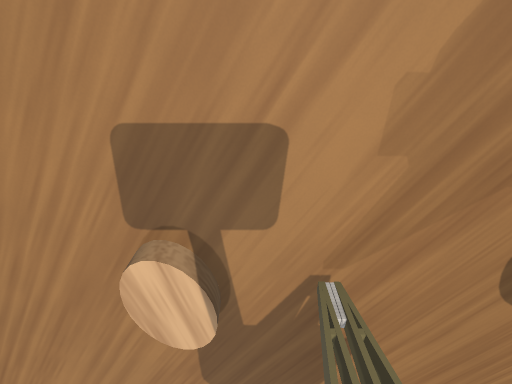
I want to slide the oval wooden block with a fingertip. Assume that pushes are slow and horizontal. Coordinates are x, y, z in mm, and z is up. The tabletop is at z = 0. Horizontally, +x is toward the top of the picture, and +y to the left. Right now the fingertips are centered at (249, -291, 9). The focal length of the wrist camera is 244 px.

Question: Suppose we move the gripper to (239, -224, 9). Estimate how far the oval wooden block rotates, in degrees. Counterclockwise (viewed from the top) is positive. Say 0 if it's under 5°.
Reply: 0

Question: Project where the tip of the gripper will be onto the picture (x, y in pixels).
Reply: (195, 298)

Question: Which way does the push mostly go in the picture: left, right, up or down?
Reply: left

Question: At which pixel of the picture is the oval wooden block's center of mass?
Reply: (175, 298)

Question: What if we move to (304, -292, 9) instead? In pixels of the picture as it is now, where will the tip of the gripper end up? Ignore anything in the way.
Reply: (350, 186)
